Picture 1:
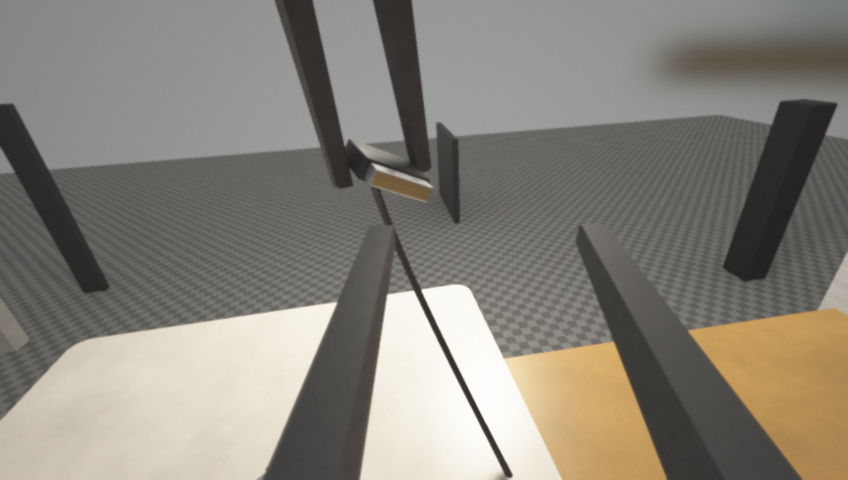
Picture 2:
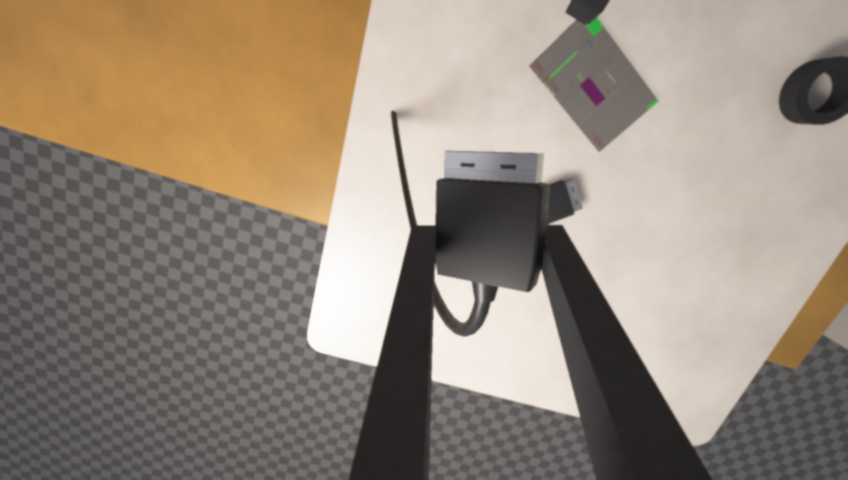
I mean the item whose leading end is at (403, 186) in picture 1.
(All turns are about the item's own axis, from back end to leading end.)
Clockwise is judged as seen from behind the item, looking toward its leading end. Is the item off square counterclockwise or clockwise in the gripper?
counterclockwise
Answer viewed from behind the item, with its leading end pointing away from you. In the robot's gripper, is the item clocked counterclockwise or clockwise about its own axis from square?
counterclockwise
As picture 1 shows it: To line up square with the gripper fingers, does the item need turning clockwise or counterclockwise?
counterclockwise
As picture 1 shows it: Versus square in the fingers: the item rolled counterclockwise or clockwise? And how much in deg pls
28° clockwise
